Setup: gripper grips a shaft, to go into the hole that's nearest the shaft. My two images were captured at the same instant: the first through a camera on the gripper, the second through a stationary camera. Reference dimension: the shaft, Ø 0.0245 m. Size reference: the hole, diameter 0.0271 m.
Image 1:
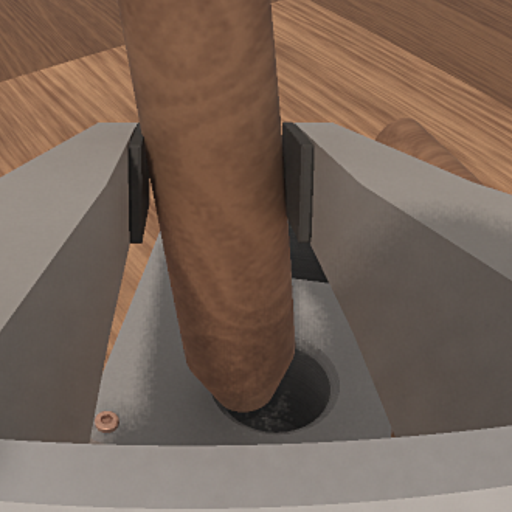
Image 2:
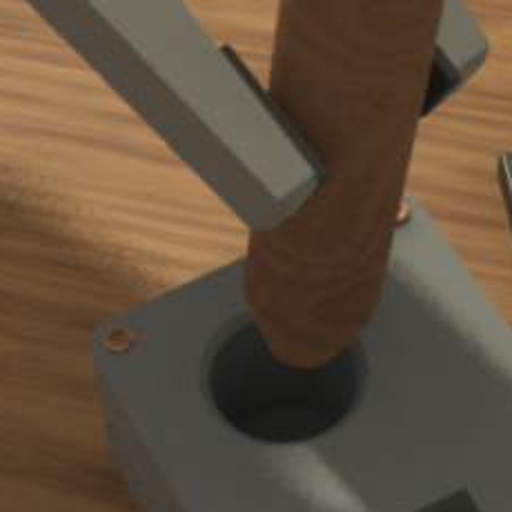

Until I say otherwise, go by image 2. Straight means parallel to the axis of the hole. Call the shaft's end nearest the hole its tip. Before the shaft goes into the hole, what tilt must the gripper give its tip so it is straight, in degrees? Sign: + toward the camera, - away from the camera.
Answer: -3°

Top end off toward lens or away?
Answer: away

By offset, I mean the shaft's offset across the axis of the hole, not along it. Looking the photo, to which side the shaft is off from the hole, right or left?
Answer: Right

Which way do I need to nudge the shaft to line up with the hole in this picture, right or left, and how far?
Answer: Left, 3.8 mm

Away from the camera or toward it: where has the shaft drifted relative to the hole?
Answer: Away from it

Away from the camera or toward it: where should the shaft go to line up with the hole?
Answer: Toward it

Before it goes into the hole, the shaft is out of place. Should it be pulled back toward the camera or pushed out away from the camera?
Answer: Pulled back

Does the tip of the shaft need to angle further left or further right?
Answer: Further right

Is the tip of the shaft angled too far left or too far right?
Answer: Too far left
